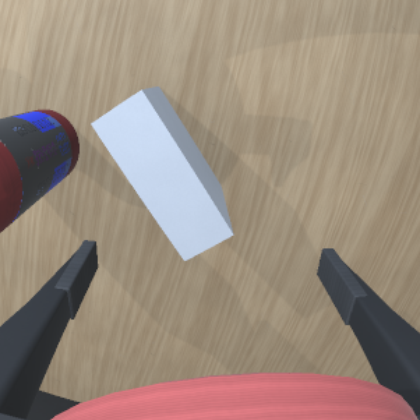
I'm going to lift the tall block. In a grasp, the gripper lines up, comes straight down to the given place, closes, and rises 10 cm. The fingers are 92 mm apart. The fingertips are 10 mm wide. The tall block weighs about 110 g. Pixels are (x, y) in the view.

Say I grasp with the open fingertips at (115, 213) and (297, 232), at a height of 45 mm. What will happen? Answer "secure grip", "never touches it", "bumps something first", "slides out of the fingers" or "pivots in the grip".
slides out of the fingers
